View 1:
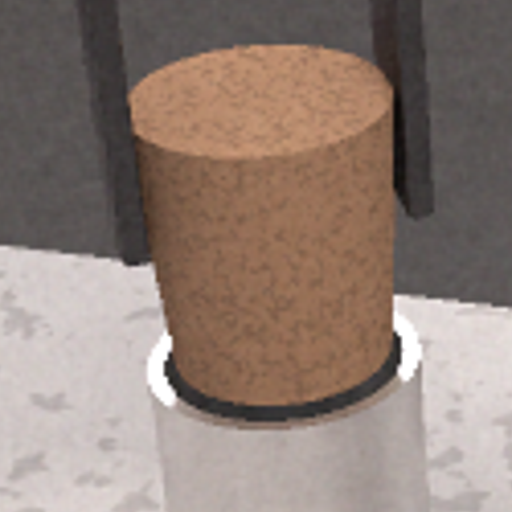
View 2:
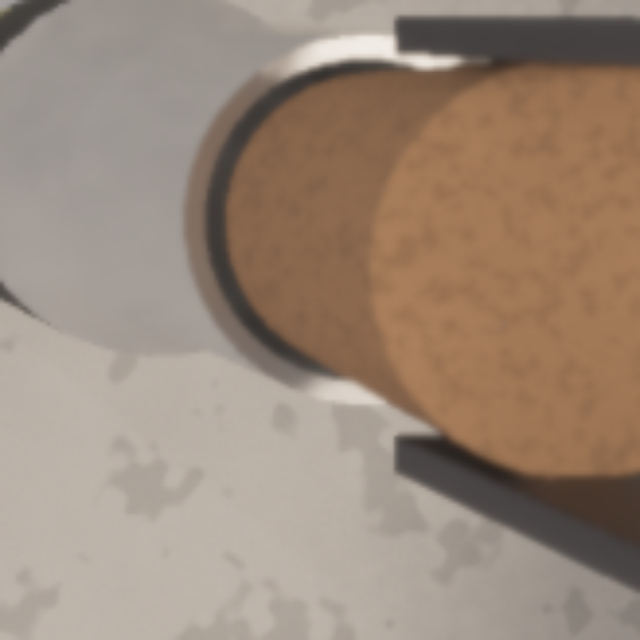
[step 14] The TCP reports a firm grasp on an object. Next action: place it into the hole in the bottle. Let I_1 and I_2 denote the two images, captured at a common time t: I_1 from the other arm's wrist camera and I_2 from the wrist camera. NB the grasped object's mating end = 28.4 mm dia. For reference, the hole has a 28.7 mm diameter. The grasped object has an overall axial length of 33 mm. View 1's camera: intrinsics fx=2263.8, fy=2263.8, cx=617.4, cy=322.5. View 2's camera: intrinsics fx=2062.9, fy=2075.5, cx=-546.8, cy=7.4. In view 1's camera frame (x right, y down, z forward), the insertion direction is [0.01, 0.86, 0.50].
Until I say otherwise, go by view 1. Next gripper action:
It's lined up and straight, so push it straight in.
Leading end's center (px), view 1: (283, 347)
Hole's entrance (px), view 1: (284, 357)
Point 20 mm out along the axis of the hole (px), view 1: (269, 208)
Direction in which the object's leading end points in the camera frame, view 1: [0.01, 0.86, 0.51]
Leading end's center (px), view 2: (372, 221)
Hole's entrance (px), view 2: (366, 220)
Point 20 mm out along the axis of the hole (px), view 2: (480, 246)
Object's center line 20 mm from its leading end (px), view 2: (489, 247)
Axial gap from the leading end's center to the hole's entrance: 1.3 mm
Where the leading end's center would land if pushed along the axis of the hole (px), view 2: (366, 219)
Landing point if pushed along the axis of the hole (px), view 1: (284, 357)
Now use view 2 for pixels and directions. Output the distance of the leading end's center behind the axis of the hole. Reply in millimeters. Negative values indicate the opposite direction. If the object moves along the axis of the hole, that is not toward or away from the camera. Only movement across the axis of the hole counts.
-0.1
